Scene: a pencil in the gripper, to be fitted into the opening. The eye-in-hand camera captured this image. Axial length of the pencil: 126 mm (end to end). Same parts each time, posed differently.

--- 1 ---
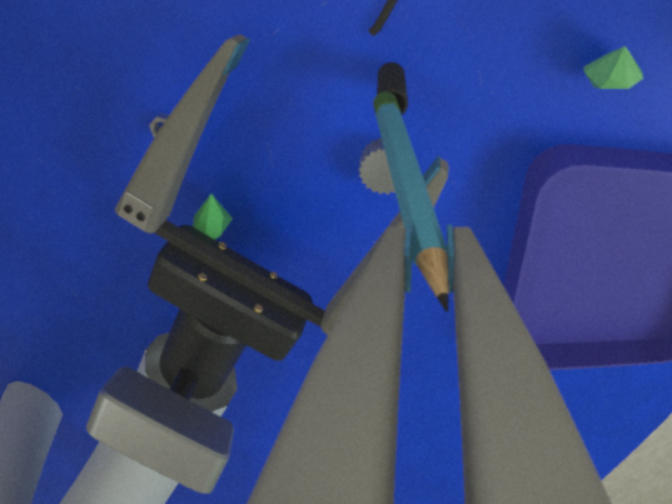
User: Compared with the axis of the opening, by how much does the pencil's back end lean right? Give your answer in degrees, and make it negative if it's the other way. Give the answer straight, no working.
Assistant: 7
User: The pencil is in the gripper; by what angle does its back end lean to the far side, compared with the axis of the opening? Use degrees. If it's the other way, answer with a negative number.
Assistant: 5
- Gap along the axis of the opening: 1.3 mm

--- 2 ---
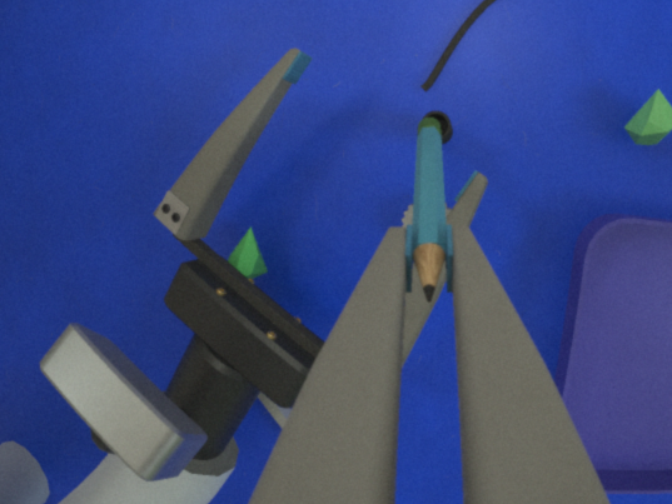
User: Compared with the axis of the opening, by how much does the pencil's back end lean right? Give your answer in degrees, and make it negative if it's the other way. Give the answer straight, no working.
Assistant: 3
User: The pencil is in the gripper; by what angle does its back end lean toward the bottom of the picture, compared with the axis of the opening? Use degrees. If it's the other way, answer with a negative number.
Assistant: 24
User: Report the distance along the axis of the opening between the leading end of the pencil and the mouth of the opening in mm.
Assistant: Hard to tell when looking along the axis: roughly 0 to 10 mm. A look from the side would help.

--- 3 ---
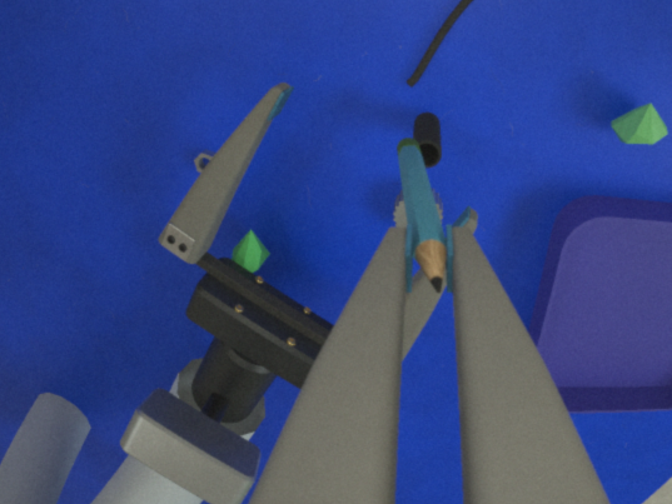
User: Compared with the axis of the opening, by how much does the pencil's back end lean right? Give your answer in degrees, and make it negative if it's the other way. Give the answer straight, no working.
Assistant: 5
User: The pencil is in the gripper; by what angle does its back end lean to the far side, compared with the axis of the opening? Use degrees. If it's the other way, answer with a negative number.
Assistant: -5
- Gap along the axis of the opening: 2.6 mm

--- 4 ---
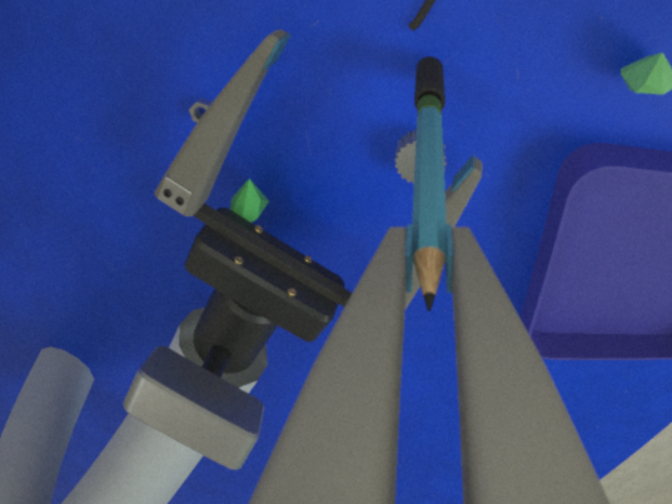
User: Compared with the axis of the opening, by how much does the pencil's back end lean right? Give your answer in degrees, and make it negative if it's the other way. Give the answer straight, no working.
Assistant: 0
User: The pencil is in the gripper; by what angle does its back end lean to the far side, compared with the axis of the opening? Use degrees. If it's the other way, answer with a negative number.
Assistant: 0
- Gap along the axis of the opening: 4.1 mm
